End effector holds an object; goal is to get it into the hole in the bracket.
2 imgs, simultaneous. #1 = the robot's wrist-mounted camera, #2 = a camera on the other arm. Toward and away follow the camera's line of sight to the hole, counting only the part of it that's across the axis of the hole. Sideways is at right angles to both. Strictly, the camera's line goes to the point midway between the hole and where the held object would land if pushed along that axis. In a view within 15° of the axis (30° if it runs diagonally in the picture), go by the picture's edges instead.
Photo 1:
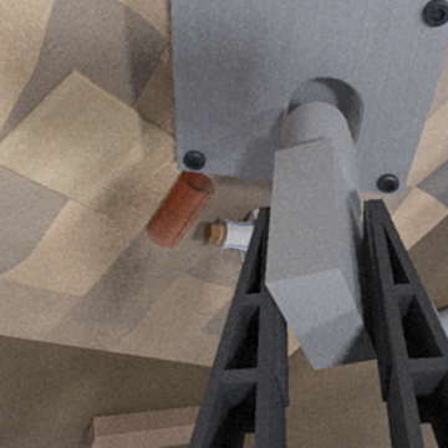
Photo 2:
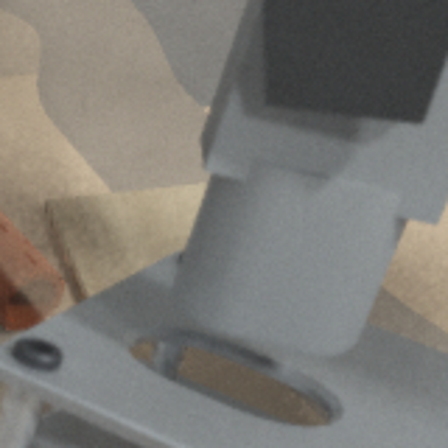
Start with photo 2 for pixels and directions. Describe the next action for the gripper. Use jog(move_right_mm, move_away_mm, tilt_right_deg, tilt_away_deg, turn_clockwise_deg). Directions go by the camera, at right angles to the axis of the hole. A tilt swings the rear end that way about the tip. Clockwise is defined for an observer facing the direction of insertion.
jog(-1.0, -0.1, 0, 3, 24)

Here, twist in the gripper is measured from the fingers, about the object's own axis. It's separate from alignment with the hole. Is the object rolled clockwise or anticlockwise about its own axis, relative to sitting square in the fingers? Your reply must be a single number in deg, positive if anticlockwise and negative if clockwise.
14
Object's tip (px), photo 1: [320, 138]
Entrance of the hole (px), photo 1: [322, 122]
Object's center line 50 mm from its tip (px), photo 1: [324, 298]
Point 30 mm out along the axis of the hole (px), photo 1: [318, 199]
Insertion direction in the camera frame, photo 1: [0.06, -0.62, 0.78]
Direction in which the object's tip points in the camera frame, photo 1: [0.01, -0.61, 0.79]
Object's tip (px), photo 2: [259, 320]
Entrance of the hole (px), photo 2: [231, 373]
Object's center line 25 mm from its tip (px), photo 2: [328, 143]
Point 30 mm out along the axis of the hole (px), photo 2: [309, 163]
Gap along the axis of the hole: 0.8 cm
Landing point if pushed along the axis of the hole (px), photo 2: [239, 375]
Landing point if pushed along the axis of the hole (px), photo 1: [321, 119]
